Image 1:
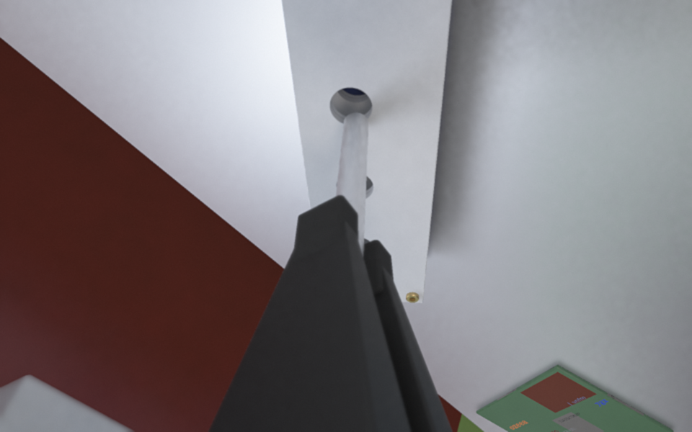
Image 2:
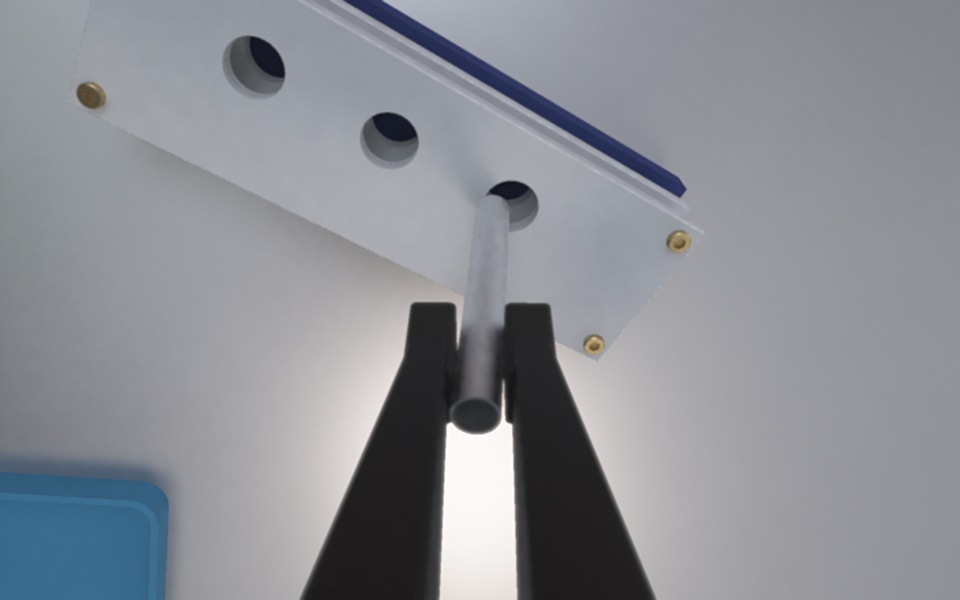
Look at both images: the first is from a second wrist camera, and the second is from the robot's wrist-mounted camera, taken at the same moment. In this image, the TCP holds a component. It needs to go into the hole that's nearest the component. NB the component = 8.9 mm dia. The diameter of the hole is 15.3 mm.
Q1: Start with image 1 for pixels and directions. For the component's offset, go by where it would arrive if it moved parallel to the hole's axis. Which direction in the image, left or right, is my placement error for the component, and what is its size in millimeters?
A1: Right, 3 mm
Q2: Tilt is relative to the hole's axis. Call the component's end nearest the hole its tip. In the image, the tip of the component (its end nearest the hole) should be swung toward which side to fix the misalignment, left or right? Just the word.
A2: right
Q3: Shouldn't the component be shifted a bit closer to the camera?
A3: Yes
